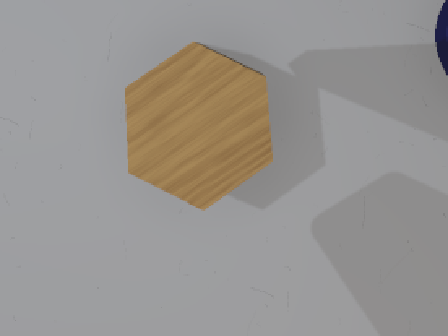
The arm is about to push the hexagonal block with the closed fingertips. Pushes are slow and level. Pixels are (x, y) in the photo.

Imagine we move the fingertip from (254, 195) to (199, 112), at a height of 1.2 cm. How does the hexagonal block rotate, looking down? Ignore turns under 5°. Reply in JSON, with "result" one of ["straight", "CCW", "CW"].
{"result": "straight"}
